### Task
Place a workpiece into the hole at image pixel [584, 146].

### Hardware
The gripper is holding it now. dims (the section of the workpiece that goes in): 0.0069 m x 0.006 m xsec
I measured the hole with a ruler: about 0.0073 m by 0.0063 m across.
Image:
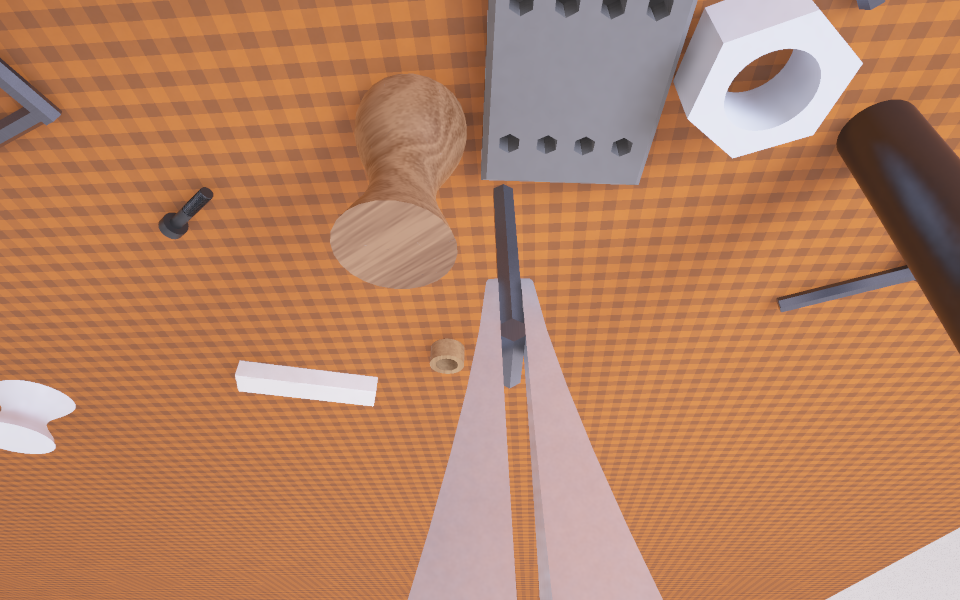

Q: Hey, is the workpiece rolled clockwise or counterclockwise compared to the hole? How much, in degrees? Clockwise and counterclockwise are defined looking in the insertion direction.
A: 2° counterclockwise
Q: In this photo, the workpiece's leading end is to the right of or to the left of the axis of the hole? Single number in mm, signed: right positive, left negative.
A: -27
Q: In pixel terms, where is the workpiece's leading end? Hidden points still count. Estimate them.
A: [502, 191]
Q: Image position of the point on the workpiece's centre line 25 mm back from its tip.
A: [506, 251]
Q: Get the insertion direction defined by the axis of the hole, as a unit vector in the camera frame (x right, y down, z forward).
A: [0.01, -0.78, 0.63]
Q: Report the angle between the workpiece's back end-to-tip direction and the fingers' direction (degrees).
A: 0
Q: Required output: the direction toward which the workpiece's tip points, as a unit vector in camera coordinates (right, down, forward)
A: [-0.02, -0.78, 0.62]
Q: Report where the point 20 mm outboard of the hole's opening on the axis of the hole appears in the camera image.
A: [591, 186]
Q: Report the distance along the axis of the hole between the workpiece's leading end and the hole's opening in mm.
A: 18 mm
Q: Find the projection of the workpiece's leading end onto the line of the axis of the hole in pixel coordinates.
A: [590, 182]
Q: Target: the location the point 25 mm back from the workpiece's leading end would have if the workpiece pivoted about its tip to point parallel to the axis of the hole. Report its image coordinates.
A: [504, 250]
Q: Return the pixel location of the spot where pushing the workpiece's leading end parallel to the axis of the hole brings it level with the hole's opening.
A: [501, 155]
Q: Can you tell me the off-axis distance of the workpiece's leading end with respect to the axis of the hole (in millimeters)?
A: 27
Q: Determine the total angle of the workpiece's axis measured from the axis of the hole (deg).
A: 2
